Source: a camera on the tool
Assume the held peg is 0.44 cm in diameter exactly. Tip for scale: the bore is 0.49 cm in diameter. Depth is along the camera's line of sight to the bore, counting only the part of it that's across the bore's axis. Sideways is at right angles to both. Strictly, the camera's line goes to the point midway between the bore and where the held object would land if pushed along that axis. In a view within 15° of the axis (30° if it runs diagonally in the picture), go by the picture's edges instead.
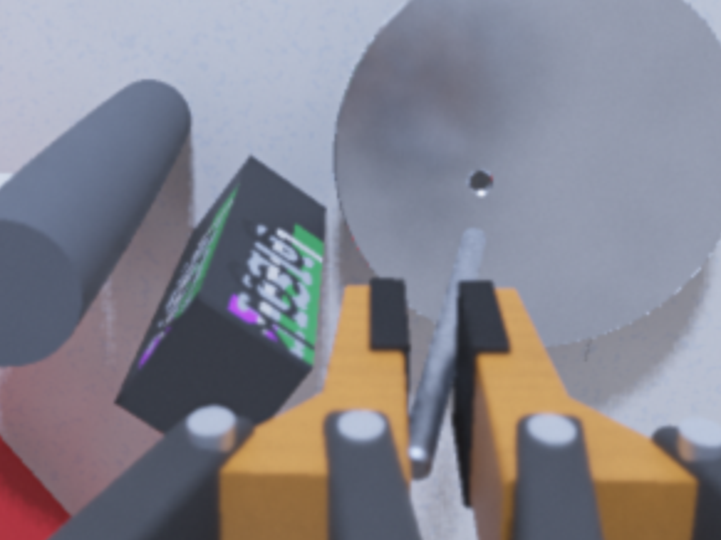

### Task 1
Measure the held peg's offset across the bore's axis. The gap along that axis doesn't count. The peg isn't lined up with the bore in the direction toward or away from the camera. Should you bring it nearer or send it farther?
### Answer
Nearer
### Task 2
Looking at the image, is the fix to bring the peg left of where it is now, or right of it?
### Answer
The fix is to bring it right.
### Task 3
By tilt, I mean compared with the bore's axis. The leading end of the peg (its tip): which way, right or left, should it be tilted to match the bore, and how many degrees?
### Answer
Left, 13°
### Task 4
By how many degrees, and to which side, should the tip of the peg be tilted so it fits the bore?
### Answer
13° to the left
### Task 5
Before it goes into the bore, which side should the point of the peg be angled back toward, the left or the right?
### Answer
It should be angled back toward the left.
